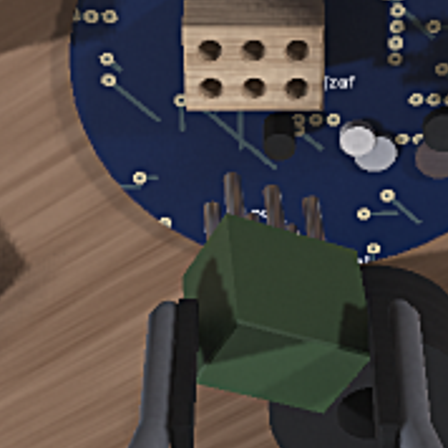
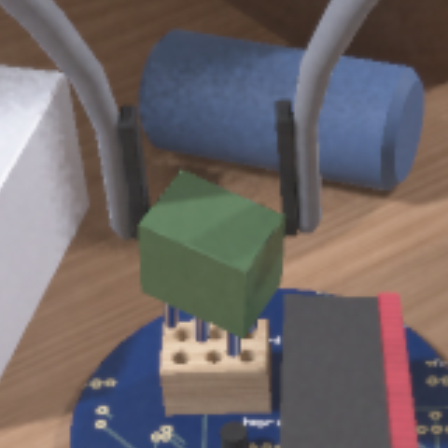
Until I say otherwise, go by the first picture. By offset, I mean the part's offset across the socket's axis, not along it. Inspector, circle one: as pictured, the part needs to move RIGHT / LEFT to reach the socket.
Left

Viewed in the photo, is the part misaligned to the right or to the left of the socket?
Right

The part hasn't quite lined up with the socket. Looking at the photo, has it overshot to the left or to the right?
It has overshot to the right.

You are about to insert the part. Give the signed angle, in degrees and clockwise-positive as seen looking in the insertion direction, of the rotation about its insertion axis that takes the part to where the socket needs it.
-27°

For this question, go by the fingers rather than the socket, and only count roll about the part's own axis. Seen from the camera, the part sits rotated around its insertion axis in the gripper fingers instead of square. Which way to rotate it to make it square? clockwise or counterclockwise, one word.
counterclockwise

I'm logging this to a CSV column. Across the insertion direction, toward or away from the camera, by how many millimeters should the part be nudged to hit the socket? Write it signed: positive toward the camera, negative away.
10

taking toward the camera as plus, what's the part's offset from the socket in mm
-10 mm

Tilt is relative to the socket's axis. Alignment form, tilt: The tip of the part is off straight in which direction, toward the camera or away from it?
The tip is off straight by 10° toward the camera.

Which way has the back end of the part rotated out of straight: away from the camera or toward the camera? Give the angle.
Away from the camera, 10°

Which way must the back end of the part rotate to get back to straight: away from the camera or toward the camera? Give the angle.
Toward the camera, 10°

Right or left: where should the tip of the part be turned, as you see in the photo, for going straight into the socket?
right
